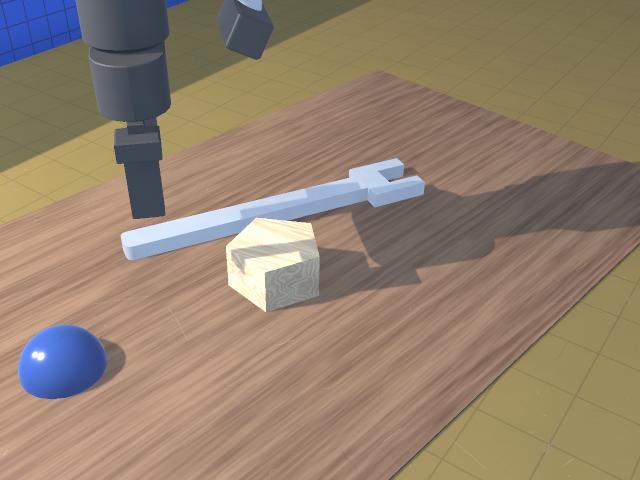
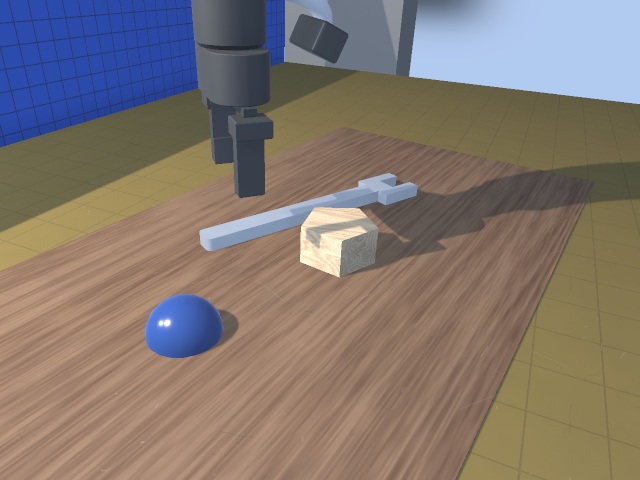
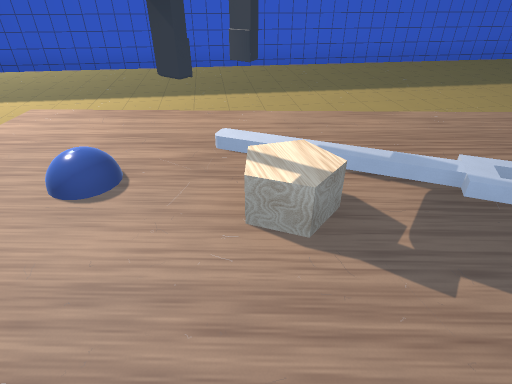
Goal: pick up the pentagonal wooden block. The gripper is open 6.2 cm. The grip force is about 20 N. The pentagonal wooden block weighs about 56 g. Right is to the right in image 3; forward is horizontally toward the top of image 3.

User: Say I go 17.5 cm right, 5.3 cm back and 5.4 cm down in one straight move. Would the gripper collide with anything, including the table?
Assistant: No
